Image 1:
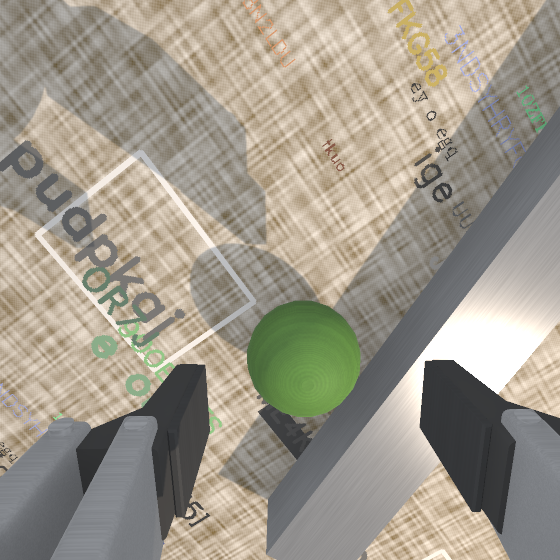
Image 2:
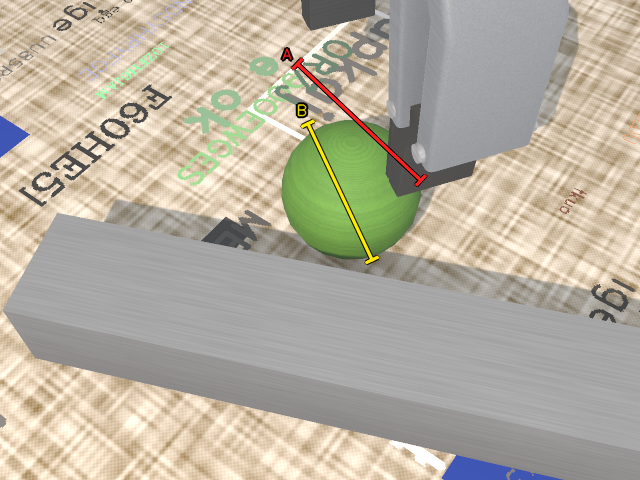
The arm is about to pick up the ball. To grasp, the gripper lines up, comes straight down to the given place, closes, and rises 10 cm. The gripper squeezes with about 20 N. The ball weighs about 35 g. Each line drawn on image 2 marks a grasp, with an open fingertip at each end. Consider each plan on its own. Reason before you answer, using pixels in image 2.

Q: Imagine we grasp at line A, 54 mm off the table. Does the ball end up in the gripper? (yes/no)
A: Open fingertips: (297, 63) and (420, 180)
Way in: clear.
Between the pads: nothing. They close 6 mm short of it.
Answer: no

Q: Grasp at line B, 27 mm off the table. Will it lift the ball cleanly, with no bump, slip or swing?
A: Open fingertips: (307, 123) and (372, 259)
Way in: a finger hits the solid steel bar at (343, 270).
Answer: No.
